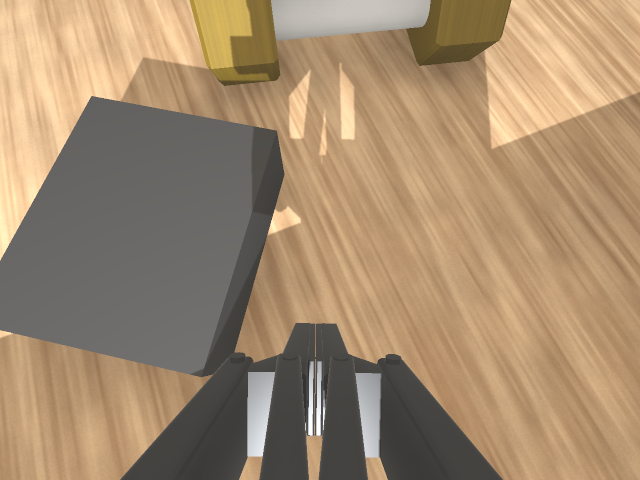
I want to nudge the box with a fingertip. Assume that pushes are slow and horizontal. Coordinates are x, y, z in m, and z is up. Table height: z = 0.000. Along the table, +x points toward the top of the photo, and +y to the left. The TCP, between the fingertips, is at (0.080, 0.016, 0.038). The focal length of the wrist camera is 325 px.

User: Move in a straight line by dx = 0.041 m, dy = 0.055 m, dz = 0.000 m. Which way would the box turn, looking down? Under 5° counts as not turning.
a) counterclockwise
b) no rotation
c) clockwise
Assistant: b
